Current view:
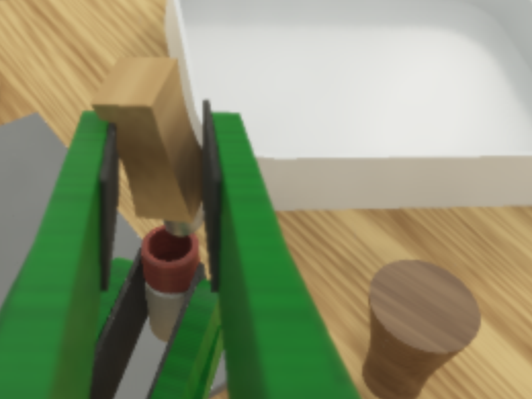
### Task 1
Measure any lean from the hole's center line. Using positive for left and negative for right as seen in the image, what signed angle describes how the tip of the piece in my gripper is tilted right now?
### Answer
-11°
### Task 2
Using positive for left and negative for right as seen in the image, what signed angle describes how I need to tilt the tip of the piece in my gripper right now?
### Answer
11°
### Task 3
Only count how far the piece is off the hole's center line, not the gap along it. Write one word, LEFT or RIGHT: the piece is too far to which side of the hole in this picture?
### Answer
RIGHT
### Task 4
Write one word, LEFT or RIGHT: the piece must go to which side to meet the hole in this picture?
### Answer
LEFT
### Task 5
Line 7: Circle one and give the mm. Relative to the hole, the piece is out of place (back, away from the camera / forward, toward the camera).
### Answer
Forward, toward the camera, 3.0 mm
